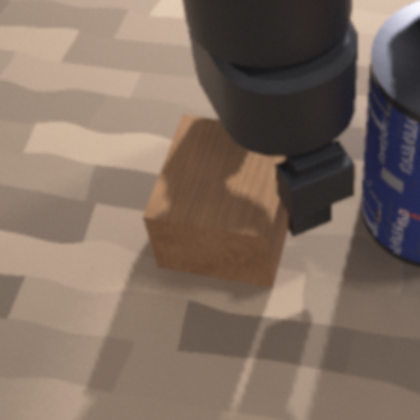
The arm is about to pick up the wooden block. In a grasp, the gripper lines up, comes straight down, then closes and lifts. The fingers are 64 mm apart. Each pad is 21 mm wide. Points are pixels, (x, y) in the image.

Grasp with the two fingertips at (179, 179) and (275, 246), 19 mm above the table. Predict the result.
A finger hits the wooden block on the way in.
